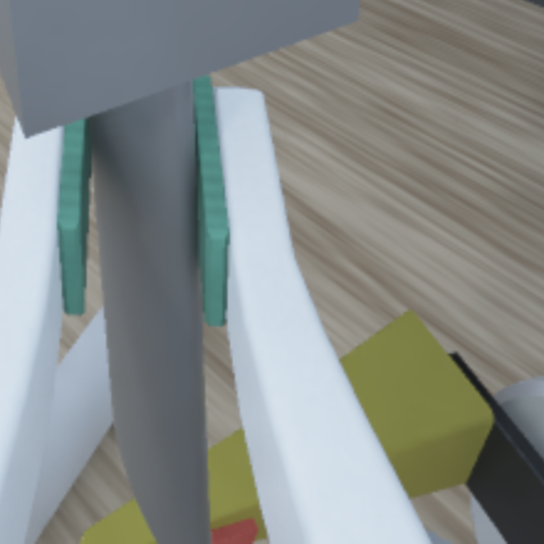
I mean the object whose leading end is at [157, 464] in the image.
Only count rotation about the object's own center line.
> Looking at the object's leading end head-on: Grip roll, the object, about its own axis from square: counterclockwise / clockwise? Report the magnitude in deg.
clockwise, 25°

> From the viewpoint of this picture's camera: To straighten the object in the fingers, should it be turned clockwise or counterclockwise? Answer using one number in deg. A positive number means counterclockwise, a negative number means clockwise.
-25

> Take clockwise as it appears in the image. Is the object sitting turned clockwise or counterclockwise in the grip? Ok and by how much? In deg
counterclockwise, 25°
